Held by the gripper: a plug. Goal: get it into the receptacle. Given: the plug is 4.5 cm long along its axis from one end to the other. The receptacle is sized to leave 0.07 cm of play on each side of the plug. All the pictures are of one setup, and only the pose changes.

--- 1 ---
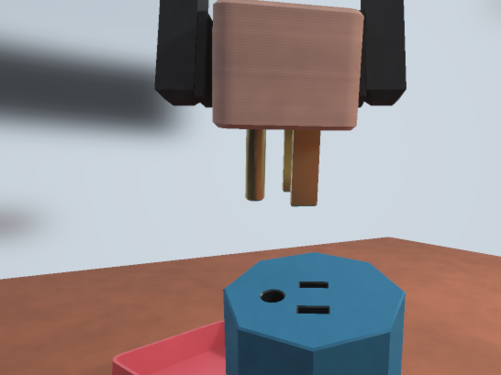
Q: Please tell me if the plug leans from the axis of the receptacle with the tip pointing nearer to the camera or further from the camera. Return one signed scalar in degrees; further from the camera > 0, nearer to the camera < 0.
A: 0

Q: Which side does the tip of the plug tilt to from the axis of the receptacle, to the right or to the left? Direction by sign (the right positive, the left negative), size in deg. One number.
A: -2

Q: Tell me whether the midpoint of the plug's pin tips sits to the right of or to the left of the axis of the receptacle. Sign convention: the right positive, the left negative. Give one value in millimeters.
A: -4.1

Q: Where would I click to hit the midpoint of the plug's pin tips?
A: (278, 198)

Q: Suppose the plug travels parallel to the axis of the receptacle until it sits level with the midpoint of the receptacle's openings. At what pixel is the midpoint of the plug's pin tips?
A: (279, 301)

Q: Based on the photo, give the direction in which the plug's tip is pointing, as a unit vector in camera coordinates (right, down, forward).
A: [-0.04, 0.98, 0.18]

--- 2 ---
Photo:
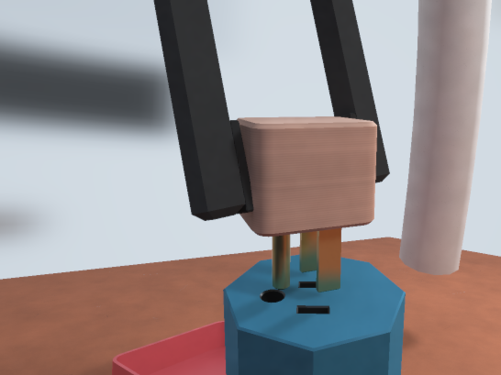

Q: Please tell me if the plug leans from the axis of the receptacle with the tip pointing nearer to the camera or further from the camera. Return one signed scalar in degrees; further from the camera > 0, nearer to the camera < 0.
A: -2

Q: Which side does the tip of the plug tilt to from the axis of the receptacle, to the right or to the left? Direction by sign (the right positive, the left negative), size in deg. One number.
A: 0

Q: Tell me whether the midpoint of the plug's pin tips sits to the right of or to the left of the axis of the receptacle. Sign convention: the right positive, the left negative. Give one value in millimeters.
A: 2.0

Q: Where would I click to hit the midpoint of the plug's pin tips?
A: (301, 282)

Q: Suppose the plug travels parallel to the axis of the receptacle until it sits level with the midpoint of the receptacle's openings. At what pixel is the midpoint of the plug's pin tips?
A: (301, 292)

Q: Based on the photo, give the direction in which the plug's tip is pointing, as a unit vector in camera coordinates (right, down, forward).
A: [-0.01, 0.99, 0.14]

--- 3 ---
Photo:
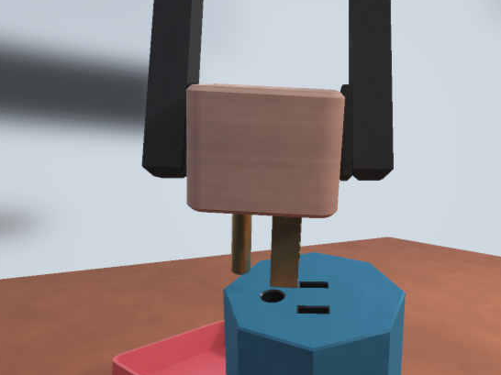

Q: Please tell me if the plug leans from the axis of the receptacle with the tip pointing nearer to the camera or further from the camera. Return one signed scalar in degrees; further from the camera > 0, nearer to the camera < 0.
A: 0

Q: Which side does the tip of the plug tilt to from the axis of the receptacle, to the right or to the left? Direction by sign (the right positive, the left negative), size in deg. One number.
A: -2

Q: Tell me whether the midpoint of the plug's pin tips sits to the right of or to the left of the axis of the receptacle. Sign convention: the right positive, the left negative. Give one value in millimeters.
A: -7.5

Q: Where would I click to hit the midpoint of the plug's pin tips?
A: (264, 272)

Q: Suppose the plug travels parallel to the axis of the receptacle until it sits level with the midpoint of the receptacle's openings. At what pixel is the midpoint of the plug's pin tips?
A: (265, 314)

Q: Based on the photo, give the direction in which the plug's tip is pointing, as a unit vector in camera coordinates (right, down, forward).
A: [-0.05, 0.98, 0.18]
